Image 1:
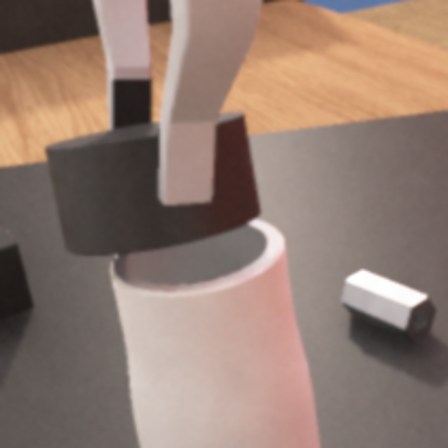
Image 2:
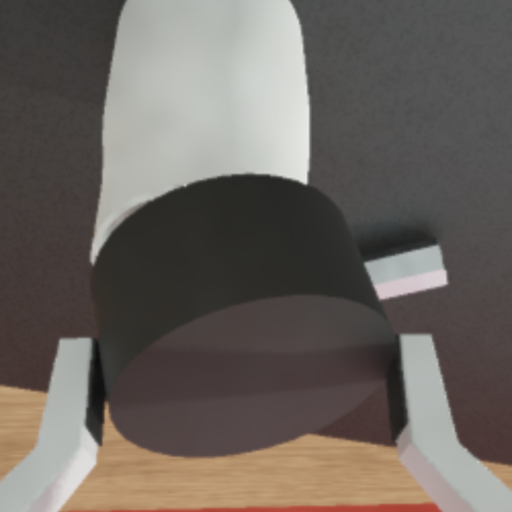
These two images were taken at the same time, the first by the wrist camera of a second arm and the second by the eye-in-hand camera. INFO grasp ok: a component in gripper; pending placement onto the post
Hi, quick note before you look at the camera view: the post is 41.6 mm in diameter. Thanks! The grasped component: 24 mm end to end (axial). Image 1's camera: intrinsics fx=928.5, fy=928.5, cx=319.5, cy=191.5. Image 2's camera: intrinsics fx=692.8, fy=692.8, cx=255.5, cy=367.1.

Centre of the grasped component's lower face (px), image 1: (165,229)
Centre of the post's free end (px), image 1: (197,250)
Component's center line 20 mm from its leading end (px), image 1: (149,146)
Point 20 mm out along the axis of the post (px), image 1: (183,173)
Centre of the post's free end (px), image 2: (202,273)
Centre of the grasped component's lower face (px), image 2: (223,275)
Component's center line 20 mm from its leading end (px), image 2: (250,368)
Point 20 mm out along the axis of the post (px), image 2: (200,360)
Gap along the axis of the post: 6 mm
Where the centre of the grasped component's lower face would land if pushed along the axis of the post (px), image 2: (224,251)
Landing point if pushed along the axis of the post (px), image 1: (169,250)
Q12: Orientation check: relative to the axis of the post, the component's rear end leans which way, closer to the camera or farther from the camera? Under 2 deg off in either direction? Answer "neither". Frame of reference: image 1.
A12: Farther
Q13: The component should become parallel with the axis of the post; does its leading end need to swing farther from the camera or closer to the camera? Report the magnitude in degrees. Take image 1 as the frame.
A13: Farther, 13 deg
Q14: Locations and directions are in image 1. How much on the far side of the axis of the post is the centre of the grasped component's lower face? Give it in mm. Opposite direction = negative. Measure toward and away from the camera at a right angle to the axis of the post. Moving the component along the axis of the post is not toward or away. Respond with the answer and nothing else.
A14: 3
